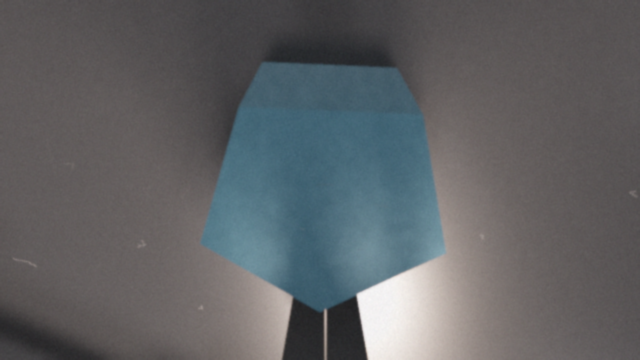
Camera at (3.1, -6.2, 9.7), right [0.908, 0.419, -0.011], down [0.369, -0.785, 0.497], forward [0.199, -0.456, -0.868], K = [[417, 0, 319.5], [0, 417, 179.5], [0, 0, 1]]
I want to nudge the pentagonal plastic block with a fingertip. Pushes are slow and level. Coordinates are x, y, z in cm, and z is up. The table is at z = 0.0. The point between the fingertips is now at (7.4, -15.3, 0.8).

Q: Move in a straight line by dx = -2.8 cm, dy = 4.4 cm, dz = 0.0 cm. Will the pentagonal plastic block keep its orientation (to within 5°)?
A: No.

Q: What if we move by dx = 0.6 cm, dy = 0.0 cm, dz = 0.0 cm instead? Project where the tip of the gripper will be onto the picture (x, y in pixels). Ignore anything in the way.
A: (343, 327)

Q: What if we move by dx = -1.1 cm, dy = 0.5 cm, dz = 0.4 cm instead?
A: (298, 311)

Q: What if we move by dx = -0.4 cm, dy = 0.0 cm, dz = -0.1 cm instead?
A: (313, 315)
